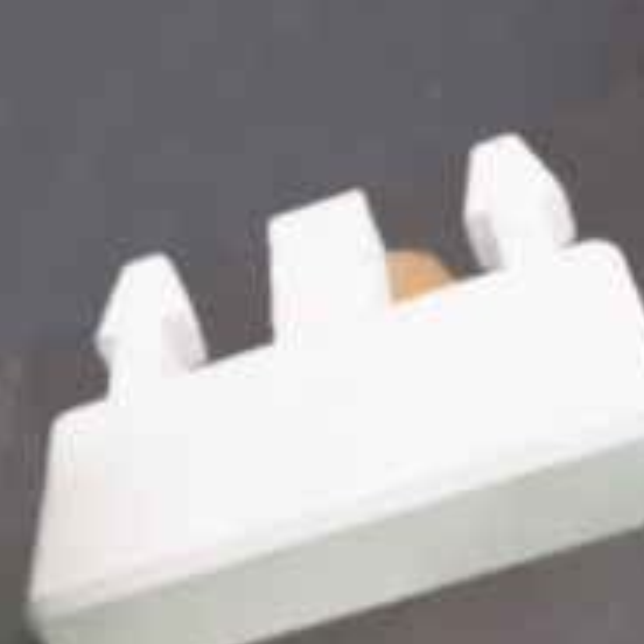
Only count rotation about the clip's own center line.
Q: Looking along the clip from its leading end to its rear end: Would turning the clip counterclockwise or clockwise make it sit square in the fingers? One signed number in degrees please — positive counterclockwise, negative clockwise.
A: +17
